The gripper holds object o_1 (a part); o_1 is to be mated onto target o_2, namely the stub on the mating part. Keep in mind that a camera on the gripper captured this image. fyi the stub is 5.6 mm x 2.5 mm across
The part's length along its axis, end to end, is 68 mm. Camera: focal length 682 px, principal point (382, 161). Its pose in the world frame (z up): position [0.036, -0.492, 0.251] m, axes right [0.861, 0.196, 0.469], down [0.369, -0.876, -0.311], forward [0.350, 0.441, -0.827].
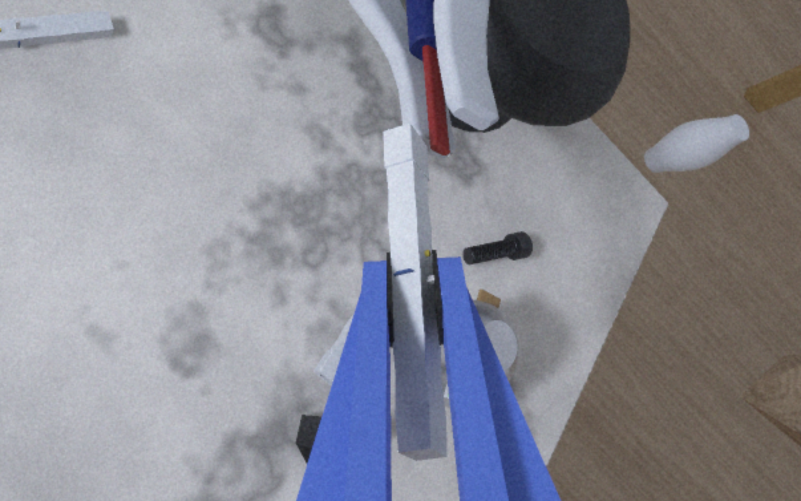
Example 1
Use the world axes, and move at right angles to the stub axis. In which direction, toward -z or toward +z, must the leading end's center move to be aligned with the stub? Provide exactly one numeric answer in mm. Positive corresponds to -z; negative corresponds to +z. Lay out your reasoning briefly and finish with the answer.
Move to the right ≈ 7.9 mm, along [0.81, 0.23, 0.54]
Move further from the camera ≈ 5.8 mm, along [0.58, -0.12, -0.81]
z: 7.9 × 0.54 + 5.8 × -0.81 = -0.4 mm
Final answer: 0.4
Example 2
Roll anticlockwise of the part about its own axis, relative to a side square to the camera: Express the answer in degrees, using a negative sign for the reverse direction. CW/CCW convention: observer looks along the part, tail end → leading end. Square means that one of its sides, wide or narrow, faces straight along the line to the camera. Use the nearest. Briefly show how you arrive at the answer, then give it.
Across its leading end, its midline runs from (391, 142) to (419, 134)
Square to the camera, that would run from (390, 139) to (420, 137)
So it's rolled about 22° anticlockwise
Final answer: 22
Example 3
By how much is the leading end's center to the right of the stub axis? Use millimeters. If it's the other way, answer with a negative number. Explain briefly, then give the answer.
Leading end at (405, 138), stub at (440, 150)
Gap along the axis ≈ 0.1 mm
Pushed straight on, it lands at (405, 137)
Its miss has a component of 34.0 px to the left
Scale that way ≈ 4.31 px/mm
Offset = 34.0 / 4.31 = 7.9 mm
Final answer: -7.9
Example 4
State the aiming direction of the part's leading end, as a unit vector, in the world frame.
[-0.12, 0.96, -0.23]
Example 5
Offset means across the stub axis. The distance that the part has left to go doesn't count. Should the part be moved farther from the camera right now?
Yes
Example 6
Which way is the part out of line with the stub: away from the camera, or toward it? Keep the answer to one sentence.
It is out of line toward the camera.
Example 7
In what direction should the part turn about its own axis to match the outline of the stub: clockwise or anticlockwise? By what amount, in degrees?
24° anticlockwise
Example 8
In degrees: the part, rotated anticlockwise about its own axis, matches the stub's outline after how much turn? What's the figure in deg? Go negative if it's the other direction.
24
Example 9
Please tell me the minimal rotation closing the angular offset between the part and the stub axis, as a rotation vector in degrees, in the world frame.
[0, 0, 0]
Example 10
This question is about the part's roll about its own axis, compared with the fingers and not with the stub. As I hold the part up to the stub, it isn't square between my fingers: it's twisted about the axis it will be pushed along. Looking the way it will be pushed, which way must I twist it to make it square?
Clockwise
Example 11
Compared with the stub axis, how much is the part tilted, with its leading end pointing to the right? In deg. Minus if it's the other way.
0
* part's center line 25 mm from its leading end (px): (410, 234)
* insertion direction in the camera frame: [-0.03, -0.82, 0.57]
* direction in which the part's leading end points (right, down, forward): [-0.03, -0.82, 0.57]
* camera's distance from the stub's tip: 16.1 cm
